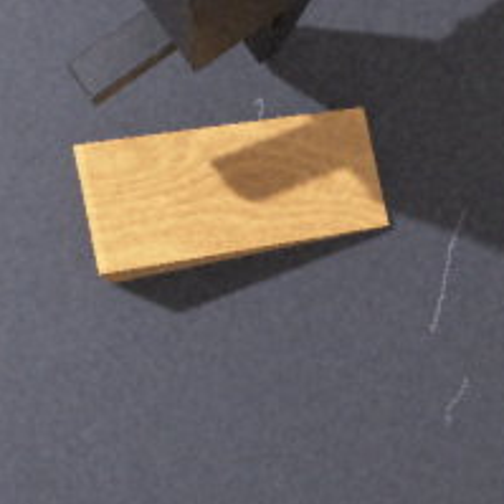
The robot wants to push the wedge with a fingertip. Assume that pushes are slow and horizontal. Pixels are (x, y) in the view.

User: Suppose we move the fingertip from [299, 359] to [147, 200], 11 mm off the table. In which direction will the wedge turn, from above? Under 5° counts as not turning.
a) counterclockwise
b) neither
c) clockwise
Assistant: c
